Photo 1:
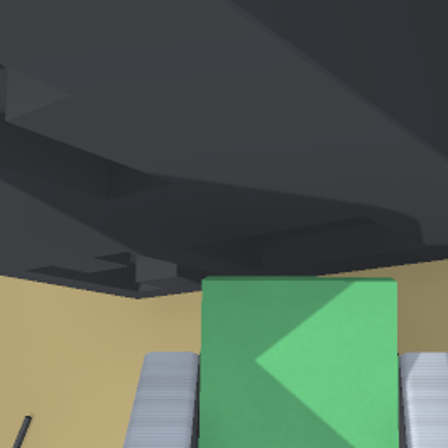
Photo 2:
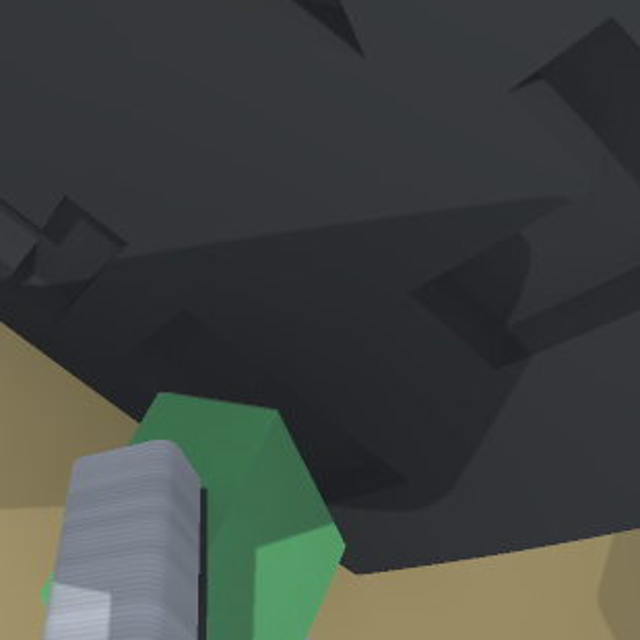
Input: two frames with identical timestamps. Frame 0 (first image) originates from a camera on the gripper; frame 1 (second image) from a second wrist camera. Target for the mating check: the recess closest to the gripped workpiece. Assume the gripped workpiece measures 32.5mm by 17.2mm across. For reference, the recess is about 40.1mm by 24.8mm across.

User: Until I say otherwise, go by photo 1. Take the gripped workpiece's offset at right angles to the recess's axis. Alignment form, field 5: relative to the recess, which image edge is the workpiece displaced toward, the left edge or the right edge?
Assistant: Left edge

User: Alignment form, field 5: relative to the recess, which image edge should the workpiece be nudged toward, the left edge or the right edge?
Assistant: Right edge

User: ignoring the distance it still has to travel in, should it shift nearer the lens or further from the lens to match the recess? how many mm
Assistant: further from the lens, 4.9 mm
